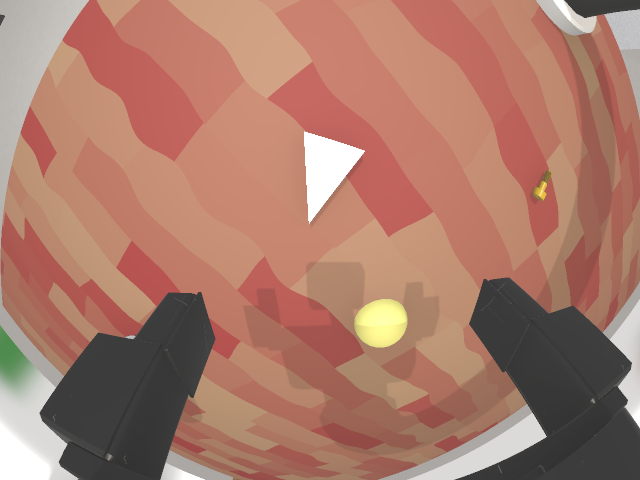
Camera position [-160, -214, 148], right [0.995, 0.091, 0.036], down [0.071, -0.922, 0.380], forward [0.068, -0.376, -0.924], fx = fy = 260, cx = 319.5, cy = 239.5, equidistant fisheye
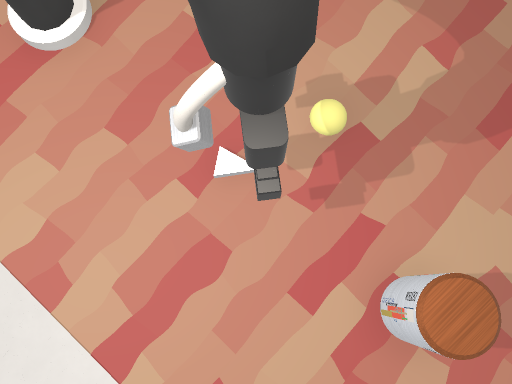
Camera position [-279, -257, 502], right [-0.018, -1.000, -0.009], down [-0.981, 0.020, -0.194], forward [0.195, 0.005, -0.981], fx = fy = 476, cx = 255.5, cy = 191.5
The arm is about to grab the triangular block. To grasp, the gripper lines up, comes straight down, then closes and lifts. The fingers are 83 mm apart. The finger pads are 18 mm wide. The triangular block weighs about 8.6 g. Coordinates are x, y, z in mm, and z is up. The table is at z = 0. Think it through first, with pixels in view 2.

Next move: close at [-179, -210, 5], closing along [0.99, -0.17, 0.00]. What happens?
Open fingertips: [207, 229] and [220, 154]
Their height above the table: 5 mm
Way in: a finger hits the triangular block at [218, 151].
Answer: A finger hits the triangular block on the way in.
